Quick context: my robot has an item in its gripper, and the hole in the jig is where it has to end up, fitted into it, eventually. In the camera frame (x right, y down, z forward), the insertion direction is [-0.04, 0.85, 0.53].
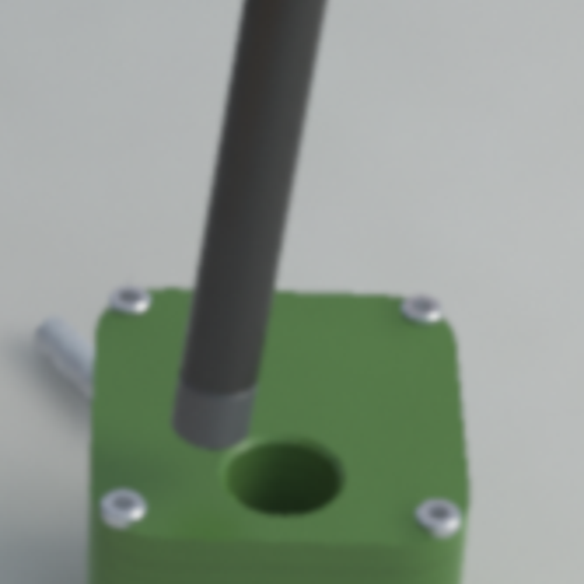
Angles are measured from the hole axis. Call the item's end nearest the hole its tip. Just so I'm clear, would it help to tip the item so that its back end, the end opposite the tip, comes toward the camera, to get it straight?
Yes
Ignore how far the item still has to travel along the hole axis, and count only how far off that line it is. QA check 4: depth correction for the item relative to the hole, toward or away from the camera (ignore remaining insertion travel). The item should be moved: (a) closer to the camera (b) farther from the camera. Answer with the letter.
b
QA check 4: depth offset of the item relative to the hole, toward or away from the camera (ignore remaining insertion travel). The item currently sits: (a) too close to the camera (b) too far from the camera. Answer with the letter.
a
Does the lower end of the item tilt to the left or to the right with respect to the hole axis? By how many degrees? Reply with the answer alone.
Left, 6°
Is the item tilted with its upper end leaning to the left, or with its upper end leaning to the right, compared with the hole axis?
Right
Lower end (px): [208, 430]
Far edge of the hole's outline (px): [284, 437]
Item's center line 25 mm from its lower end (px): [232, 295]
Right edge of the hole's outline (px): [339, 477]
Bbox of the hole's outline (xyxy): [225, 437, 339, 512]
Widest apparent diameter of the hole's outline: 115 px
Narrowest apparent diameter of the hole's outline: 74 px
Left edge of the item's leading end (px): [176, 425]
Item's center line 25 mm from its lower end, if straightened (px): [215, 301]
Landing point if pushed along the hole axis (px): [206, 484]
